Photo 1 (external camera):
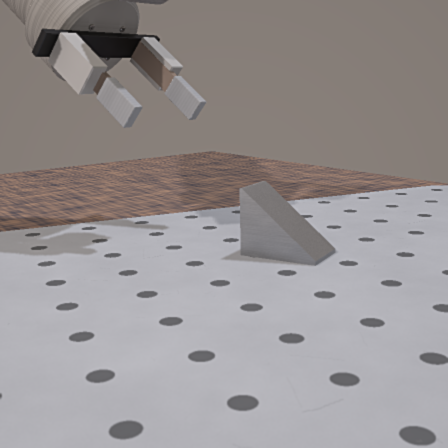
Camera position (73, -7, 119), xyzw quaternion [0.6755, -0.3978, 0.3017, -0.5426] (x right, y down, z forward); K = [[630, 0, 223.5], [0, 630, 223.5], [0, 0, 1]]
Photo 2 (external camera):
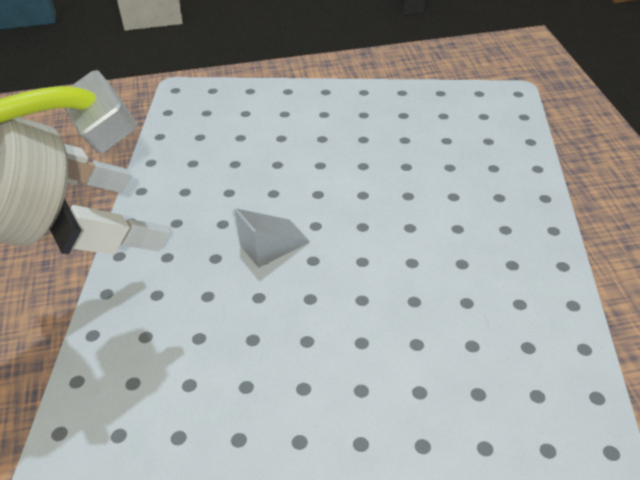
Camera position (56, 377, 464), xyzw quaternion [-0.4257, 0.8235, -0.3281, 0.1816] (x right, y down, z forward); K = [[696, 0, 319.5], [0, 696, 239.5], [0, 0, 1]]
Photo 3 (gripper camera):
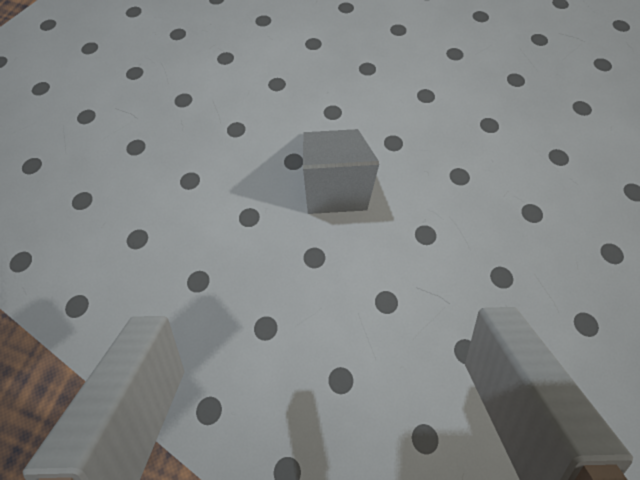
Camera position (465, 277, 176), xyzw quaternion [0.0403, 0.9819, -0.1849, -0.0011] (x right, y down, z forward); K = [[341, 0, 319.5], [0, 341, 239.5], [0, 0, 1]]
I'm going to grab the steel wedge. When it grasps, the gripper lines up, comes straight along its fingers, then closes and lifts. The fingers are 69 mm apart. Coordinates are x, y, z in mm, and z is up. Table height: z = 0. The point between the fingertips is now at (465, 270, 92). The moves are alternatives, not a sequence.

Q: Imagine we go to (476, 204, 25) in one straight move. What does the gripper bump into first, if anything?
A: Nothing

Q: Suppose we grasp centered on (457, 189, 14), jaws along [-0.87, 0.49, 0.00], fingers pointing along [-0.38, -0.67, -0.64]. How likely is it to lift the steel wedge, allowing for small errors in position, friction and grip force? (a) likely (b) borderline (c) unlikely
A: c

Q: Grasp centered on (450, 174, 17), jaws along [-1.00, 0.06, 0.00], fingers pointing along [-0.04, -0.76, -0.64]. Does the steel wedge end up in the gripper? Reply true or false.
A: true
